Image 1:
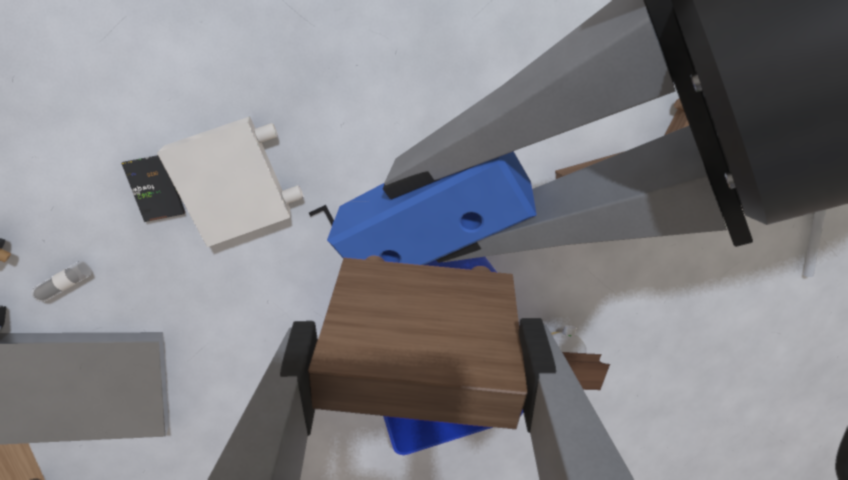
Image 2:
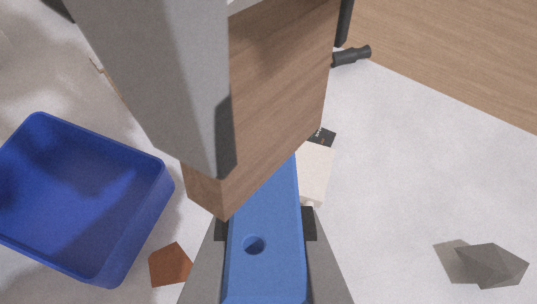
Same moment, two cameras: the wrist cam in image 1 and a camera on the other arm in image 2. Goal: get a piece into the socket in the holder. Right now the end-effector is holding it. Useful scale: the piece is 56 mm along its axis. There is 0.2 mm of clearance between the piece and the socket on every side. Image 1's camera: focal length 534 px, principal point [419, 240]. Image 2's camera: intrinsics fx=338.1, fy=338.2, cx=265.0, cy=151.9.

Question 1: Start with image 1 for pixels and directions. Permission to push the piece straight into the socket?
Not yet. Twist the piece 36.2° counterclockwise, as seen from its tail end. Move the piece 3.9 mm away from the camera. Then guide it straight in.
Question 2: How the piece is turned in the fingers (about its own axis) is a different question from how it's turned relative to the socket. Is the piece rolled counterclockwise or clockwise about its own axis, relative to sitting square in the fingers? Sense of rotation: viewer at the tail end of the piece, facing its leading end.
clockwise
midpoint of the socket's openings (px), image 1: [429, 241]
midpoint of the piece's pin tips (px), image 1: [427, 268]
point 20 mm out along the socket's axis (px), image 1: [425, 275]
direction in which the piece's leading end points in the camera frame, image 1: [0.07, -0.57, 0.82]
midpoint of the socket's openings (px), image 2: [254, 205]
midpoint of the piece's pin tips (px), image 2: [261, 174]
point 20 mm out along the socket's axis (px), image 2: [253, 170]
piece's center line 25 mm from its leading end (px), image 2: [262, 118]
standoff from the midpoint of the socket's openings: 20.6 mm
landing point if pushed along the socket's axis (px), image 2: [261, 210]
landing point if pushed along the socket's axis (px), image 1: [431, 233]
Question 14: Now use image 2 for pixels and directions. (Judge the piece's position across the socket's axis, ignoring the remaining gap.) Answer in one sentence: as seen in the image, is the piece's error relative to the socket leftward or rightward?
Its error is rightward.
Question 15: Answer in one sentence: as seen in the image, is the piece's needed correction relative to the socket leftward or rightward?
Its needed correction is leftward.
